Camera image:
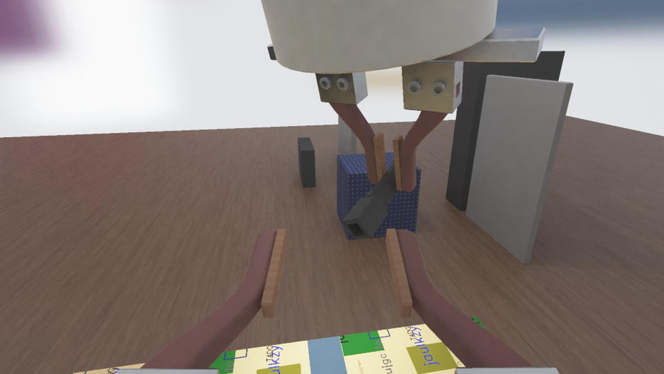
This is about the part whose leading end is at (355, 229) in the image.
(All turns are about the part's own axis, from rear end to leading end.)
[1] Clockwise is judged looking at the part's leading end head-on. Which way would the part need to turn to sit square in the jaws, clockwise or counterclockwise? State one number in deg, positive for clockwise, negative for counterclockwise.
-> 29.6
